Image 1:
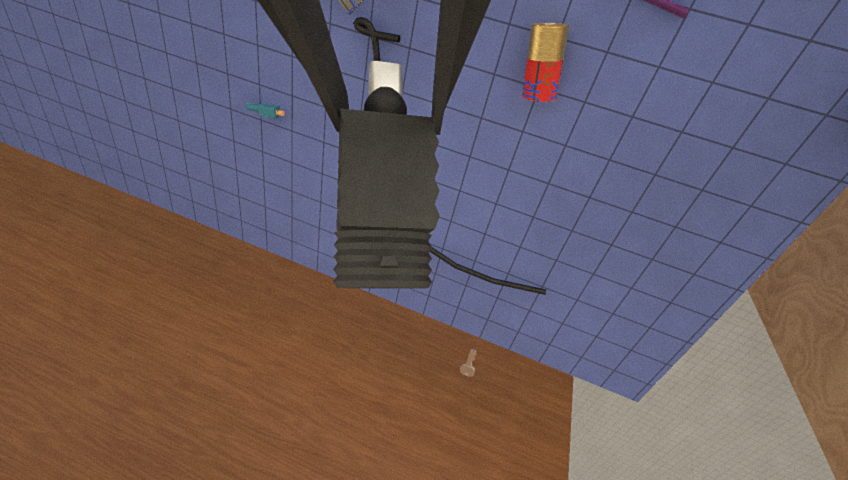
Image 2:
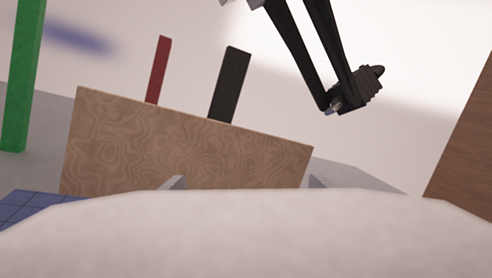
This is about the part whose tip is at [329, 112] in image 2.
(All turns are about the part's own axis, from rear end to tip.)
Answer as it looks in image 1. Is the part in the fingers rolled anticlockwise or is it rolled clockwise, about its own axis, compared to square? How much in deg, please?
clockwise, 11°
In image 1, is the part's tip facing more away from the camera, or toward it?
away
